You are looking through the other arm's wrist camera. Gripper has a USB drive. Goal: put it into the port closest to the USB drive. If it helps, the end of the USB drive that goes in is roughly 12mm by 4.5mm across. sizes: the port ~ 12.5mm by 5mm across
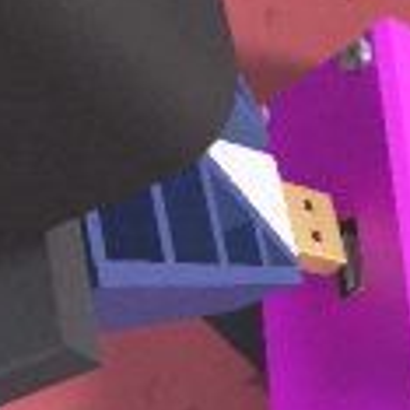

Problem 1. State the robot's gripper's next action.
Tilt the USB drive's rear end 5.3 degrees up in the image and 4.0 degrees farther from the camera, pivoting on its tip. Roll it 3.6 degrees clockwise, as seen from its rear end. Move the USB drive 1.9 mm down in the image and 3.0 mm closer to the camera. Then slide it straight in.

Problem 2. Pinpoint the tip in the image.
(329, 235)

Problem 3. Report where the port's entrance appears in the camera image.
(347, 256)

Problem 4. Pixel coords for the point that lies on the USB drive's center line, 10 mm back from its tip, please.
(281, 222)

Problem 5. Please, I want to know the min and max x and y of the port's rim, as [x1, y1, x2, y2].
[332, 214, 364, 299]

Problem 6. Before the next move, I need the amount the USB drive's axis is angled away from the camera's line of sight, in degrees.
46.7 degrees

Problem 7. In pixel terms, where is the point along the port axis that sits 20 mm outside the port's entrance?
(248, 216)

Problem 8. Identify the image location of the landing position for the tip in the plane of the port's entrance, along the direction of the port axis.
(340, 240)
